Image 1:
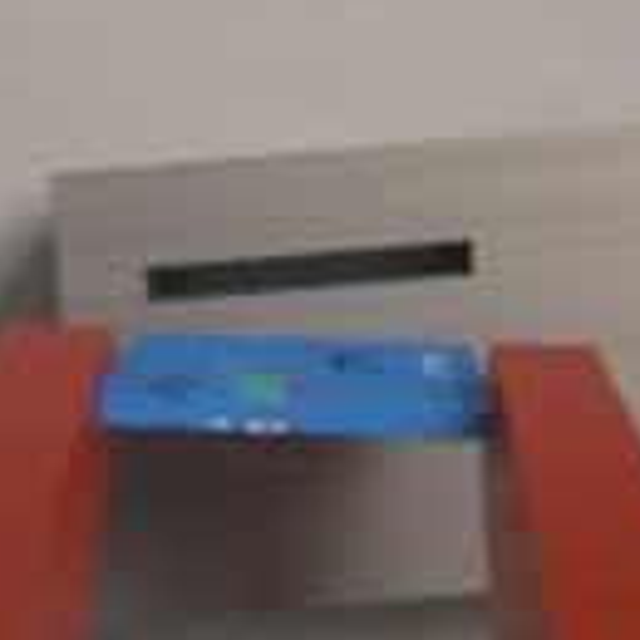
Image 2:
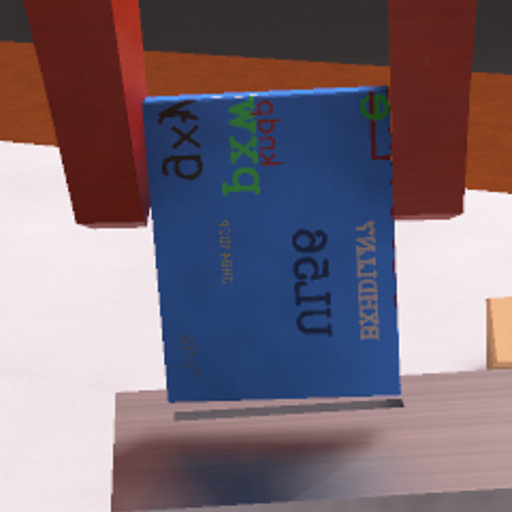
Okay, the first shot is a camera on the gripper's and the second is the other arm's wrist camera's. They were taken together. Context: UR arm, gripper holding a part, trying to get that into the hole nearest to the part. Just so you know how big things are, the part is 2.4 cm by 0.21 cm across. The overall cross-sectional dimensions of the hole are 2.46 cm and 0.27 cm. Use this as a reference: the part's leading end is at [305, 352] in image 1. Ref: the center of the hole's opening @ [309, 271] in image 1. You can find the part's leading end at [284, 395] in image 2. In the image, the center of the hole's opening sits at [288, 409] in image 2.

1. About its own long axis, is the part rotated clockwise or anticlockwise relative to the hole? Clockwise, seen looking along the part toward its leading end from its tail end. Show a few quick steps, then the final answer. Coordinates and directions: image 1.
Across its leading end, its midline runs from [142, 345] to [469, 358]
Matched to the hole, that would run from [142, 366] to [469, 338]
So it's rolled about 7° clockwise
Final answer: Clockwise
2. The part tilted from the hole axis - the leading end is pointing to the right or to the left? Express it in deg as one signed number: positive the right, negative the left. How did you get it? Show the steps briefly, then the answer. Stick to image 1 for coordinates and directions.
Leading end at [305, 352]
30 mm back along its center line: [296, 412]
If it were straight, that would be at [305, 384]
The difference has a component of 8.9 px to the left
At about 16.29 px/mm, that's 8.9 / 16.29 = 0.5 mm
Its tail end leans asin(0.5 / 30) = 1° that way, so its leading end points to the right
Final answer: 1
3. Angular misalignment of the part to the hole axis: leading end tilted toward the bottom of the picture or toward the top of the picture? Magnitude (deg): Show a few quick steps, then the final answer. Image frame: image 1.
Leading end at [305, 352]
30 mm back along its center line: [296, 412]
If it were straight, that would be at [305, 384]
The difference has a component of 28.5 px toward the bottom of the picture
At about 16.31 px/mm, that's 28.5 / 16.31 = 1.7 mm
Its tail end leans asin(1.7 / 30) = 3° that way, so its leading end points toward the top of the picture
Final answer: 3 degrees up
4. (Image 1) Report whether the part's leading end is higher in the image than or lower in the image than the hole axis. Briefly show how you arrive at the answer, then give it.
Leading end at [305, 352], hole at [309, 271]
Gap along the axis ≈ 3.7 mm
Pushed straight in, it lands at [305, 349]
Its miss has a component of 77.6 px toward the bottom of the picture
Scale that way ≈ 13.41 px/mm
Offset = 77.6 / 13.41 = 5.8 mm
Final answer: Lower
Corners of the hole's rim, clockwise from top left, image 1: [143, 267], [471, 239], [474, 275], [146, 303]
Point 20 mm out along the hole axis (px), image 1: [309, 281]
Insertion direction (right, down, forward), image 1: [-0.02, 0.02, 1.00]
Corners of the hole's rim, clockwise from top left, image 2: [173, 412], [401, 398], [404, 407], [173, 421]
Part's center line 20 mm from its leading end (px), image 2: [272, 211]
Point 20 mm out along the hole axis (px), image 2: [281, 228]
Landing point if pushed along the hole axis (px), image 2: [285, 429]
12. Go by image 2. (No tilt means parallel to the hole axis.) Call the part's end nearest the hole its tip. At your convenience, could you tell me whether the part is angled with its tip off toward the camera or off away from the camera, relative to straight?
Away
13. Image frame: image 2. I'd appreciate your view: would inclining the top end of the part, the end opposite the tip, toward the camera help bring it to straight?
No
